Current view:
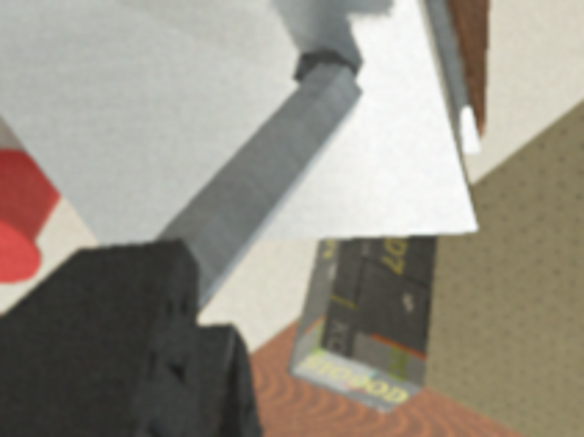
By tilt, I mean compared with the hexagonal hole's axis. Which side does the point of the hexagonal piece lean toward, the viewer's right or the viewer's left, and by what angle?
The viewer's right, 17.6°

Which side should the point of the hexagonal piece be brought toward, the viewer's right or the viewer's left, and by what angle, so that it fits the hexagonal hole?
The viewer's left, 17.6°

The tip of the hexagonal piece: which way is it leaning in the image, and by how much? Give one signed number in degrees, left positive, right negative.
-17.6°

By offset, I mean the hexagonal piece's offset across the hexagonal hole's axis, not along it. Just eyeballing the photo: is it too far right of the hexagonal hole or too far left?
It's too far right.

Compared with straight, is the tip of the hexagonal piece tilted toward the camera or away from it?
The tip is tilted 5.3° away from the camera.

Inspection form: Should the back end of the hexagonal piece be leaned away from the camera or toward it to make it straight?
The back end should be leaned 5.3° away from the camera.
